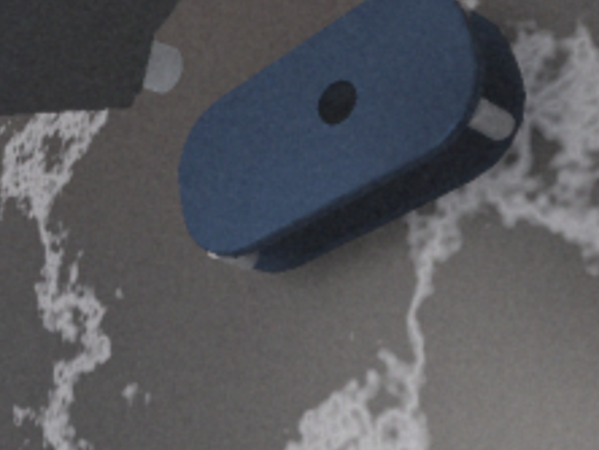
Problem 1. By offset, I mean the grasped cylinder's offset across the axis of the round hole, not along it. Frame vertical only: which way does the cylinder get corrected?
Toward the top

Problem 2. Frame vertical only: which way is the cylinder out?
Toward the bottom

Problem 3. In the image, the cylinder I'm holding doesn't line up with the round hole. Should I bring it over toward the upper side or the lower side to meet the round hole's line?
upper
